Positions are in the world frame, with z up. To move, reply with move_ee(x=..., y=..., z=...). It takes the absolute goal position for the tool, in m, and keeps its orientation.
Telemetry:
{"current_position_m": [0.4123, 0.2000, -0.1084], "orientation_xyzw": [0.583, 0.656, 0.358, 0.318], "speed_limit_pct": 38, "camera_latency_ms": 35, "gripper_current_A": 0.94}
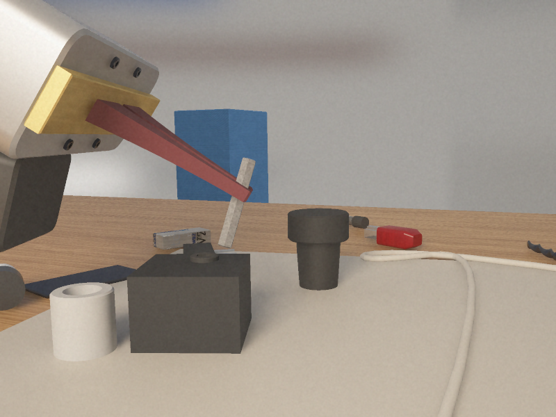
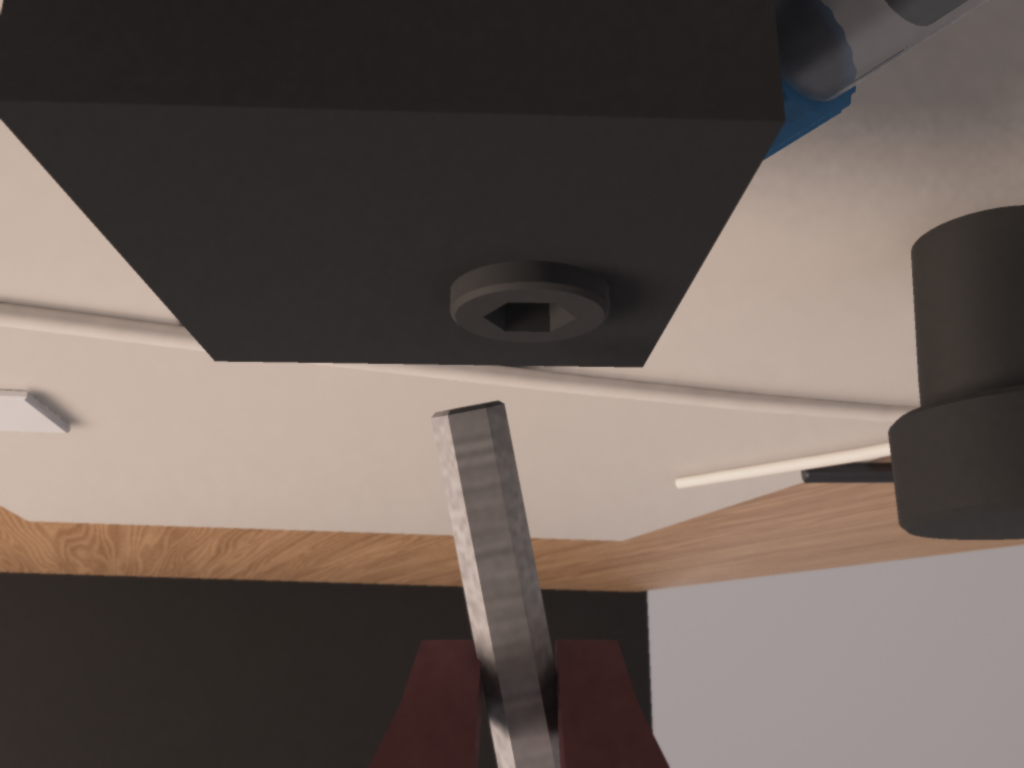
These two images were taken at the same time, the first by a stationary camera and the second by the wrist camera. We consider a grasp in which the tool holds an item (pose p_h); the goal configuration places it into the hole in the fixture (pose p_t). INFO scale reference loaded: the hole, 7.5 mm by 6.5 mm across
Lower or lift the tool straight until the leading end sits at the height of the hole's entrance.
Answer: move_ee(x=0.4123, y=0.2000, z=-0.1131)
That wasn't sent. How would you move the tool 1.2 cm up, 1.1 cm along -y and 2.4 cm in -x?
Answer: move_ee(x=0.3883, y=0.1890, z=-0.0964)
